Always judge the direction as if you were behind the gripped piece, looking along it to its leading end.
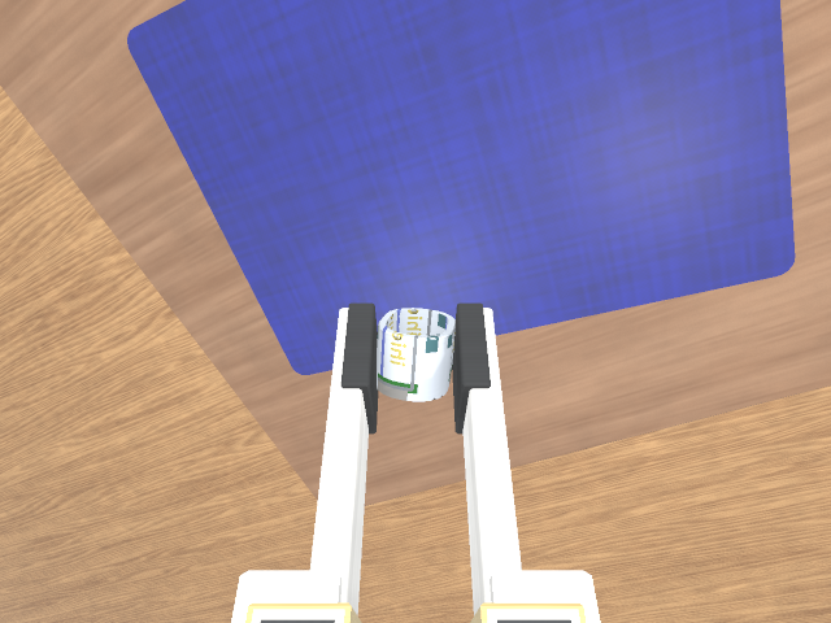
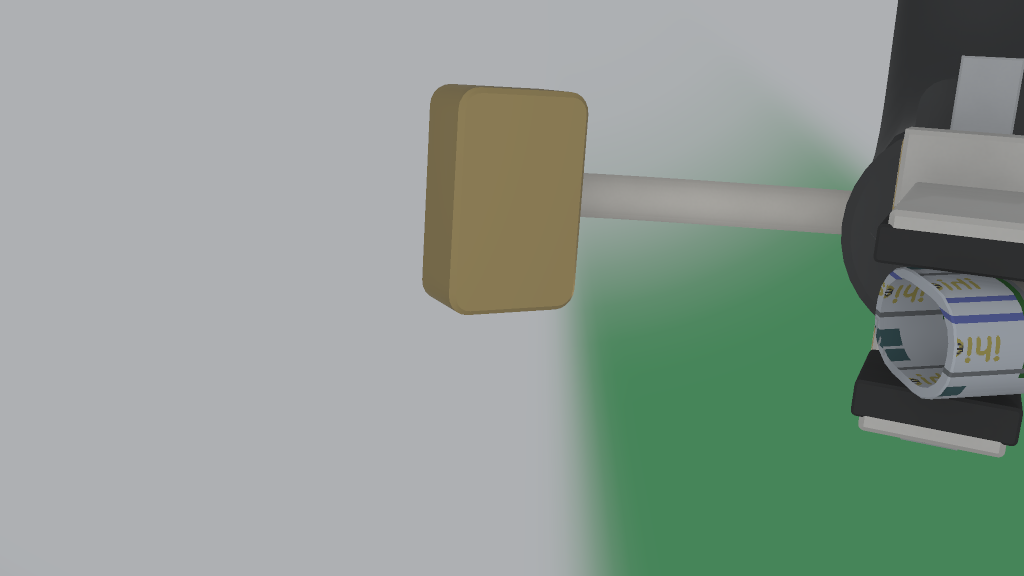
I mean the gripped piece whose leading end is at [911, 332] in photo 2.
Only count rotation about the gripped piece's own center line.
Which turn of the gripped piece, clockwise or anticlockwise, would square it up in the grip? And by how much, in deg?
Clockwise, 11°
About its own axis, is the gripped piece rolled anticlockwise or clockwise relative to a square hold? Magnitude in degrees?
Anticlockwise, 11°
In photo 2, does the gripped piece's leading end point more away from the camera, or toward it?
Toward
